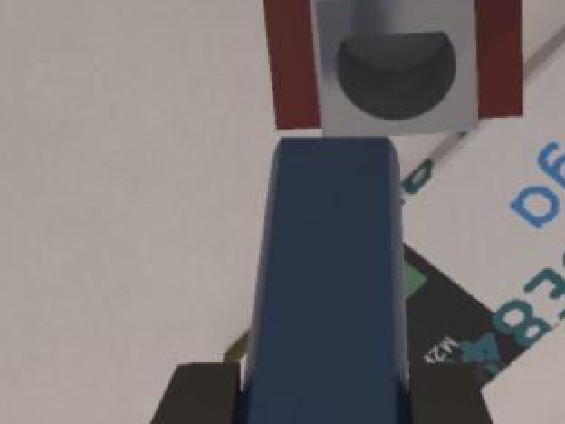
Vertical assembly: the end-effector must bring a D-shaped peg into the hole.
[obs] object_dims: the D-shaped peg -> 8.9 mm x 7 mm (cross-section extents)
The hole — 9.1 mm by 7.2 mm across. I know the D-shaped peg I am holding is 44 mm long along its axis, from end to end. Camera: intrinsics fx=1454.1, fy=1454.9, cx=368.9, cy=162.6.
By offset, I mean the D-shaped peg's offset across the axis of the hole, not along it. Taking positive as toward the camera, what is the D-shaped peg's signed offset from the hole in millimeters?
-2.4 mm
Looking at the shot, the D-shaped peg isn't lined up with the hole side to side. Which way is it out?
Left
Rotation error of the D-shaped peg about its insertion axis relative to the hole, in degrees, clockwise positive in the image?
+4
